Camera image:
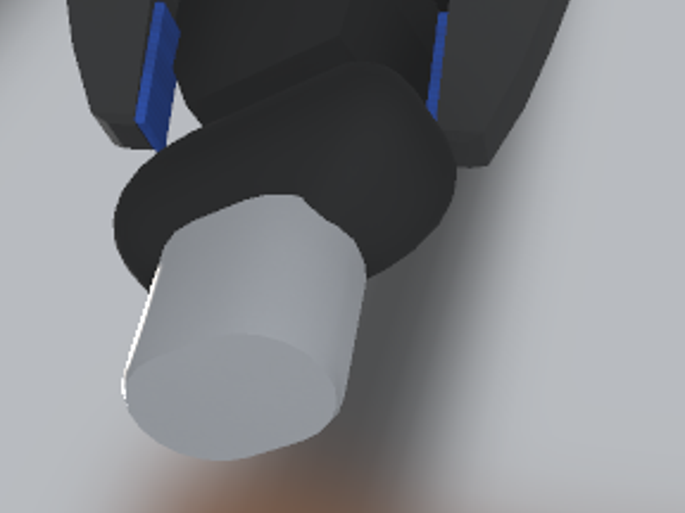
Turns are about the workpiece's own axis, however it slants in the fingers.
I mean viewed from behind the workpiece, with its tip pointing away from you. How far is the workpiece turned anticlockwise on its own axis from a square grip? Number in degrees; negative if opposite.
-28
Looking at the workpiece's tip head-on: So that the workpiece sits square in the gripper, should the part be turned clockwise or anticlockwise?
Clockwise
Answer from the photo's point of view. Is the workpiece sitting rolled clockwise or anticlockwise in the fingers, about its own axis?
Anticlockwise
